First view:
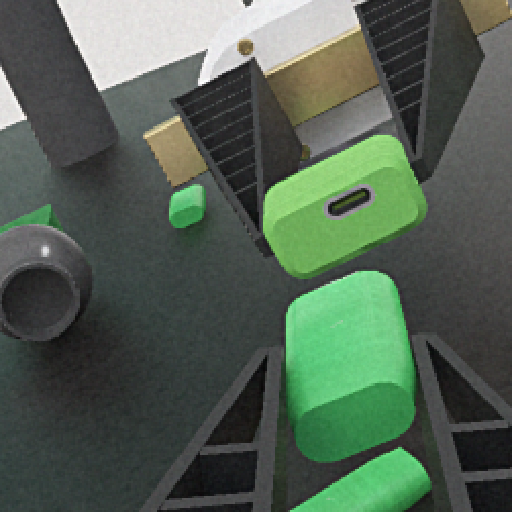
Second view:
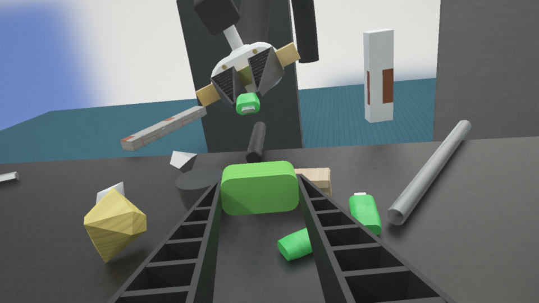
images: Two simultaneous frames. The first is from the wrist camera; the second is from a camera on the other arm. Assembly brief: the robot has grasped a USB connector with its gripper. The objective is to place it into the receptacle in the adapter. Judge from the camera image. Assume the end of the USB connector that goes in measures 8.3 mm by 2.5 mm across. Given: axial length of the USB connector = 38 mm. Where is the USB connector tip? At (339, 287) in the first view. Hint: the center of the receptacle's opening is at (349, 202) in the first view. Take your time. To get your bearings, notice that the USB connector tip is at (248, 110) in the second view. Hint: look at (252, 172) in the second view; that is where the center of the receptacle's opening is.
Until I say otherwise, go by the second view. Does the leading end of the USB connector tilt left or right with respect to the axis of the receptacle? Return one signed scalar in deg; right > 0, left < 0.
0

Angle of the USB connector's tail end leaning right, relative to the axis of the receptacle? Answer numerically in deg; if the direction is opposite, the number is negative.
0

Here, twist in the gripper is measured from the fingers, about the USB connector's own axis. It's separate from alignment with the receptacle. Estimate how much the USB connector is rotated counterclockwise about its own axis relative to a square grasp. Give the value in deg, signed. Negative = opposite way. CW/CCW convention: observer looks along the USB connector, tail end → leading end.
18

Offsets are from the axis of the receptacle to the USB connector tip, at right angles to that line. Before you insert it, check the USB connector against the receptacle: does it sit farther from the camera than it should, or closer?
Closer
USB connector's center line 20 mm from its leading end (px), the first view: (346, 350)
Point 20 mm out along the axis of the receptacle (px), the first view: (354, 237)
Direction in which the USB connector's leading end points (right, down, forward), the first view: [-0.08, -0.34, 0.94]
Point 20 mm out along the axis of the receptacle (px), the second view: (252, 155)
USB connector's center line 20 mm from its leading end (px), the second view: (247, 103)
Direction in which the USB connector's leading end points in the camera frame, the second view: [0.07, 0.35, -0.94]
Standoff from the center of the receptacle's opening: 67.9 mm
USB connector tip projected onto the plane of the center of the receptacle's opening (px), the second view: (248, 148)
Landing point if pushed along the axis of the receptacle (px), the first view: (327, 150)

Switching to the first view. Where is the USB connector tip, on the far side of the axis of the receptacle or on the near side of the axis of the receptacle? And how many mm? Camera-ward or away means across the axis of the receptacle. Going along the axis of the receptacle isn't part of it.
10.6 mm to the near side

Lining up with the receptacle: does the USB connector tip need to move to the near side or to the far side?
Far side
